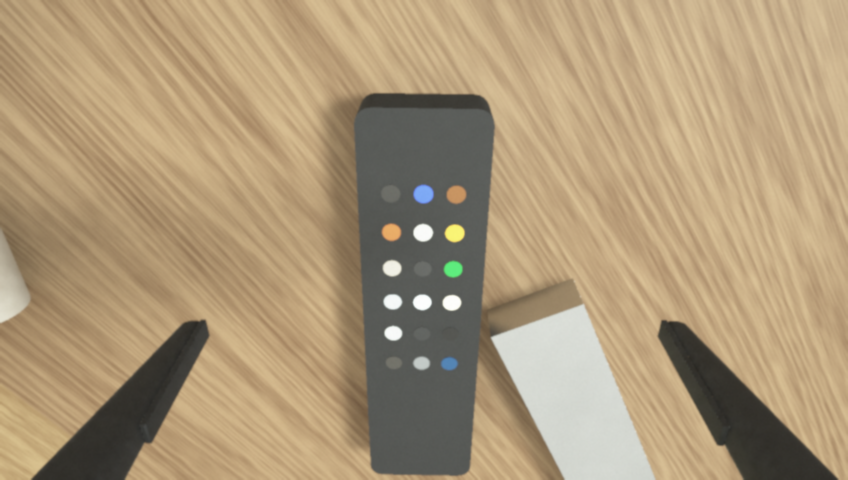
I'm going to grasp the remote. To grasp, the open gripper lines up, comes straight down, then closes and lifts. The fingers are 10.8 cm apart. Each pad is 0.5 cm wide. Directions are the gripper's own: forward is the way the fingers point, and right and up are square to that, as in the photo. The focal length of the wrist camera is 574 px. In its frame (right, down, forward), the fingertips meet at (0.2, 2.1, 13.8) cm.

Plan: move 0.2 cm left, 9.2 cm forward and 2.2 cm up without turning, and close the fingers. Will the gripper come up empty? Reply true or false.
false

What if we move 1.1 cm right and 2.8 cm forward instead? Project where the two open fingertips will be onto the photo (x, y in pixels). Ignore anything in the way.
(279, 266) and (663, 266)

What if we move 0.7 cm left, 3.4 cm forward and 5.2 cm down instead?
(252, 388) and (574, 389)

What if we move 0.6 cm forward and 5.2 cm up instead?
(172, 107) and (699, 105)

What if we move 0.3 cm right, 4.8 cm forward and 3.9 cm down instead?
(284, 332) and (597, 333)
